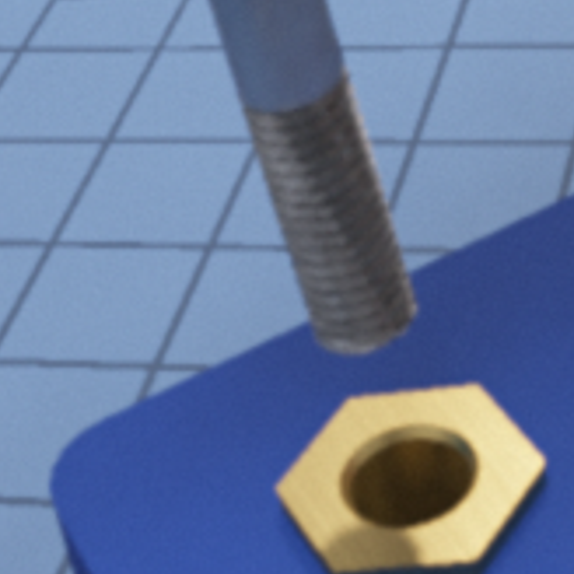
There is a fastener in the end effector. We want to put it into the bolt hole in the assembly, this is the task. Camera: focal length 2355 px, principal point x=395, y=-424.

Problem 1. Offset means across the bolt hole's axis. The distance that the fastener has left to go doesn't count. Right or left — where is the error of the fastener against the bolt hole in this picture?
Left
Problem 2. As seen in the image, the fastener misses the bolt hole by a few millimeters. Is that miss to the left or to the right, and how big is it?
To the left, 0.8 mm
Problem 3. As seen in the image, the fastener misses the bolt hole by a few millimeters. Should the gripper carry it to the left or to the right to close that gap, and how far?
To the right, 0.8 mm
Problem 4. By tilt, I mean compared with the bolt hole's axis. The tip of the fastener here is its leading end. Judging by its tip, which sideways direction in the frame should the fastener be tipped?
Left
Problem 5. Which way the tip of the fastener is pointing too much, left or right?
It points too much to the right.
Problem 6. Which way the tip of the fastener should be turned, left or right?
It should be turned to the left.
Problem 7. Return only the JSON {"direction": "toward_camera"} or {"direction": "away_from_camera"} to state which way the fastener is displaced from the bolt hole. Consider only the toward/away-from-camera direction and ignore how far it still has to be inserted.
{"direction": "away_from_camera"}
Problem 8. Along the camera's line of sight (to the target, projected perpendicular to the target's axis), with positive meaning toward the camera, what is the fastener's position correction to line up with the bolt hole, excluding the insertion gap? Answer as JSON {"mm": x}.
{"mm": 3.2}
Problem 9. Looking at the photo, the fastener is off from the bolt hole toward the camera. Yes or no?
No
